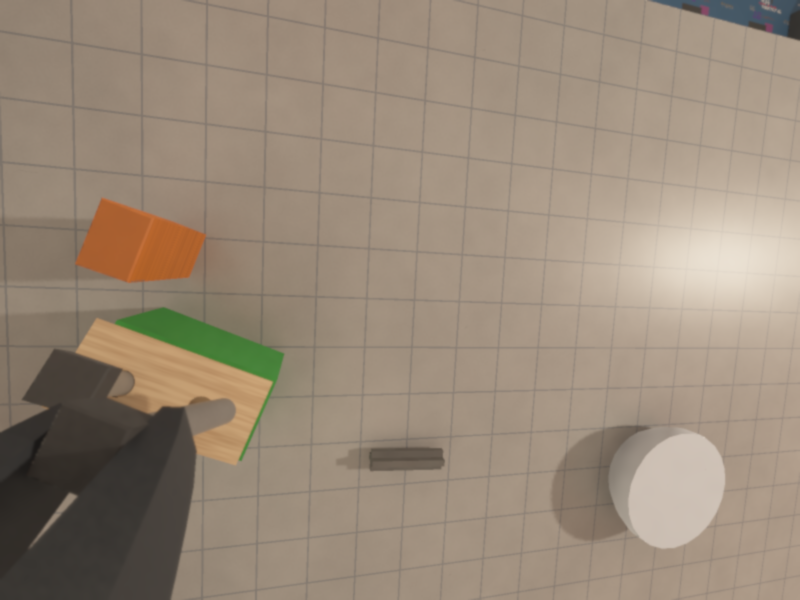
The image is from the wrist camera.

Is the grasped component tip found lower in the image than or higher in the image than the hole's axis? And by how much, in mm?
0.5 mm higher
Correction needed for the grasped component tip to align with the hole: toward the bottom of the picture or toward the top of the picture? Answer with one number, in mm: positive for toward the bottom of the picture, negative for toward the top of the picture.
0.5
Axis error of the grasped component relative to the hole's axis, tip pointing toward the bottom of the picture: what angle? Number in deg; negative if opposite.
-3
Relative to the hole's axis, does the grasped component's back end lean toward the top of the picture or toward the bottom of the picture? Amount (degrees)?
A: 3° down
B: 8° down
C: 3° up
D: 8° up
A
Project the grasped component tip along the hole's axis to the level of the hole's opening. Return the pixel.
(227, 407)
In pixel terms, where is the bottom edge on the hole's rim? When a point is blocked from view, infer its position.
(198, 423)
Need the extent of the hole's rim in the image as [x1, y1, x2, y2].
[184, 396, 214, 423]
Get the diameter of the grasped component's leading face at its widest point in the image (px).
23
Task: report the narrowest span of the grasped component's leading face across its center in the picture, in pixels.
21
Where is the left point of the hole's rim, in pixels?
(184, 410)
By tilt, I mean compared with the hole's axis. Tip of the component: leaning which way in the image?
Right
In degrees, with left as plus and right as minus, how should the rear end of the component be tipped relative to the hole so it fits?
-18°
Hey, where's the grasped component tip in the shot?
(223, 411)
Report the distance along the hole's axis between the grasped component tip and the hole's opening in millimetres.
Hard to tell from nearly end-on: about 6 to 22 mm. A look from the side would settle it.
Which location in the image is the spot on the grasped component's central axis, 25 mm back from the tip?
(180, 423)
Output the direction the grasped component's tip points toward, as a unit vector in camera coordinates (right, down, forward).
[-0.04, 0.15, 0.99]
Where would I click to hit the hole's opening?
(199, 409)
